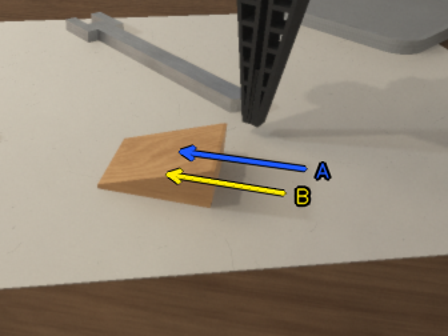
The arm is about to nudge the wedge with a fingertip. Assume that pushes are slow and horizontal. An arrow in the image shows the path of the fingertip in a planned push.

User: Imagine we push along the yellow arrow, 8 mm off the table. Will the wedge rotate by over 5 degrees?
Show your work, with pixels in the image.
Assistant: The push goes from (283, 193) to (169, 174).
In the image, it goes mostly left.
The center of mass is at (177, 162).
The push's line passes below the center of mass.
Pushing left, below the center of mass, turns it clockwise.
Answer: Yes
